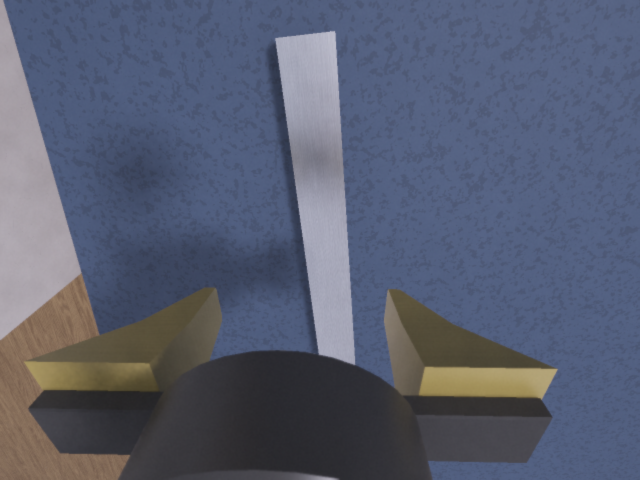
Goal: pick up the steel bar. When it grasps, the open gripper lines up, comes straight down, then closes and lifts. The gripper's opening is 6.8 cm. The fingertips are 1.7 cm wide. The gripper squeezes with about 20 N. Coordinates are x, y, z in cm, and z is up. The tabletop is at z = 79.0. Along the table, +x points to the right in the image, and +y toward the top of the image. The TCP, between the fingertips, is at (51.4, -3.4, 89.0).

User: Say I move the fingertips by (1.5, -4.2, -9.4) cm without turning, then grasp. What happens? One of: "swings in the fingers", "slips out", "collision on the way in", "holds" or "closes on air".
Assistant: holds

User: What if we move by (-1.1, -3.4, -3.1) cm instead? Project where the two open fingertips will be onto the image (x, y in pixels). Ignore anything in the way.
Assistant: (226, 314) and (350, 315)

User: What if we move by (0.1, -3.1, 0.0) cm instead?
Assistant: (233, 356) and (382, 358)
